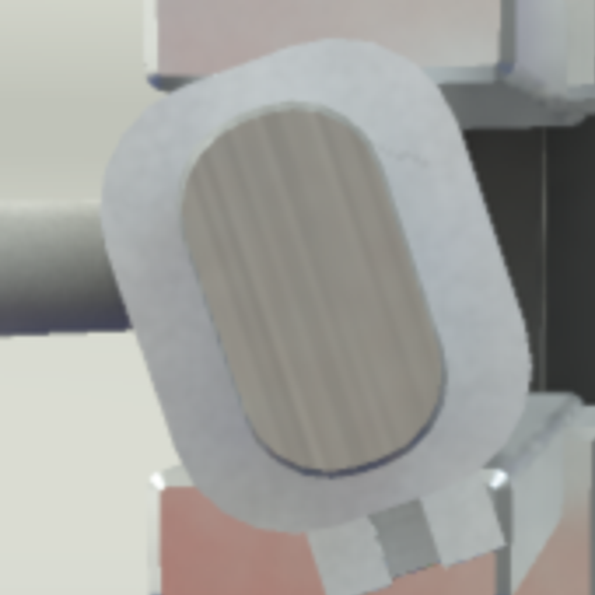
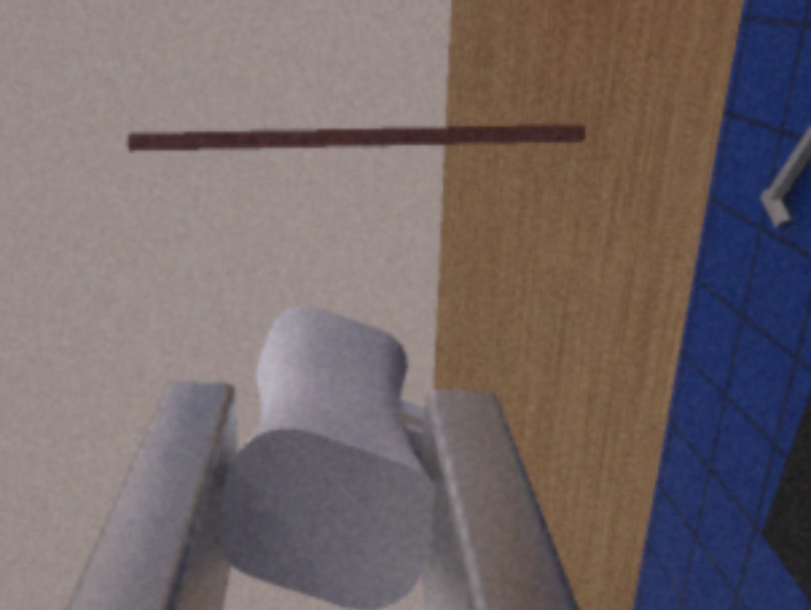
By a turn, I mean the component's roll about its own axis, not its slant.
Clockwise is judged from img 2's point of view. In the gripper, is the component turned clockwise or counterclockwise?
Clockwise
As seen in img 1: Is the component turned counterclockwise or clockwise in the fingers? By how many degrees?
18.6° counterclockwise
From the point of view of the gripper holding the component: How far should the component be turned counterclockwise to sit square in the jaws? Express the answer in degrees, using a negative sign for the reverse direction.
18.6
